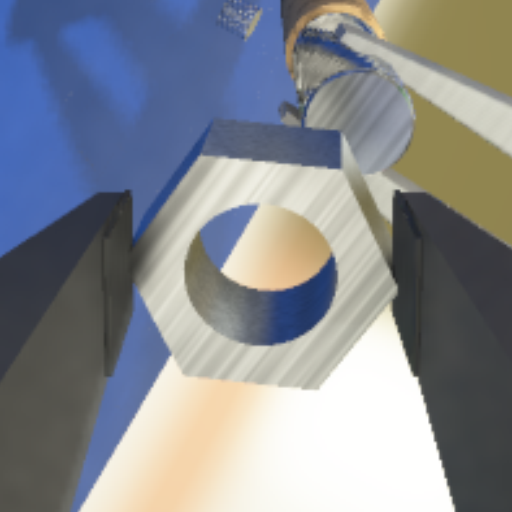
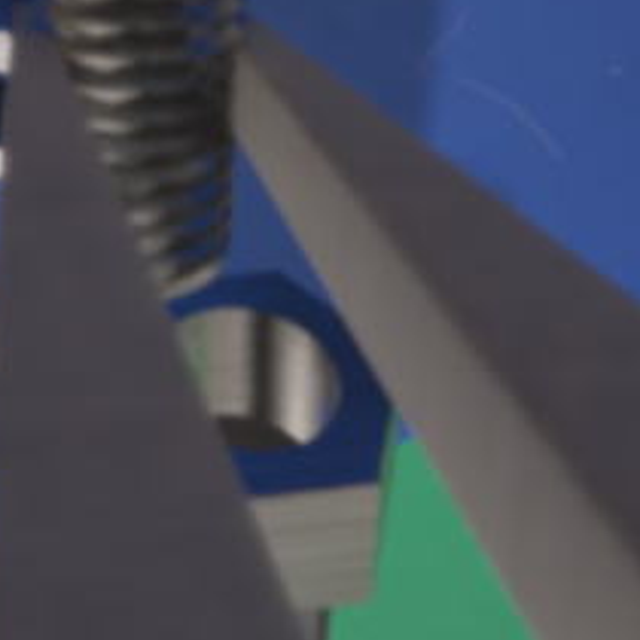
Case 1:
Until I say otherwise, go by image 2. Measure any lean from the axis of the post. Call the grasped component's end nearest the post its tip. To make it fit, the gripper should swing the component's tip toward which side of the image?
Right
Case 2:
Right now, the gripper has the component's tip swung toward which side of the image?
Left
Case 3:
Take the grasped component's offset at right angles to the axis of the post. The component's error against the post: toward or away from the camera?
Away
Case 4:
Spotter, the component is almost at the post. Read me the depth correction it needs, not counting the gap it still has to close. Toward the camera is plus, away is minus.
+12.1 mm
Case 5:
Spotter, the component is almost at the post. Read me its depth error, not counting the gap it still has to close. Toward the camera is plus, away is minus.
-12.1 mm
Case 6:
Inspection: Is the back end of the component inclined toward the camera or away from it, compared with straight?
The back end is inclined 3° away from the camera.
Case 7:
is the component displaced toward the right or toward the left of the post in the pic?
toward the right
